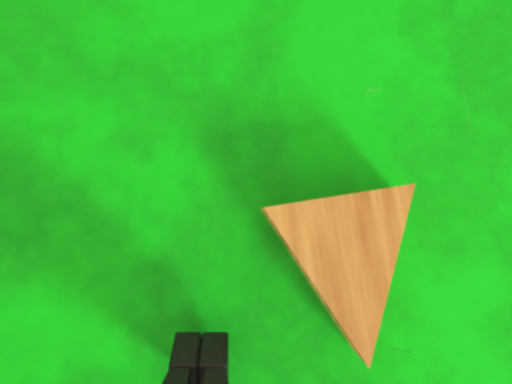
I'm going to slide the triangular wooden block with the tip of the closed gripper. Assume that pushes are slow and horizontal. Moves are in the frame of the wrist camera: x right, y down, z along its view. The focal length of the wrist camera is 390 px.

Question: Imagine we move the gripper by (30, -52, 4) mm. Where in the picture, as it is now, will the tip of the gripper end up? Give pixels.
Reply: (287, 205)

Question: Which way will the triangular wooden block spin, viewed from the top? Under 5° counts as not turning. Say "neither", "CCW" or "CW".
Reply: CW

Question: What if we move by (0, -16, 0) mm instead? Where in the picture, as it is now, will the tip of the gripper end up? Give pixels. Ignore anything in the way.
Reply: (201, 307)
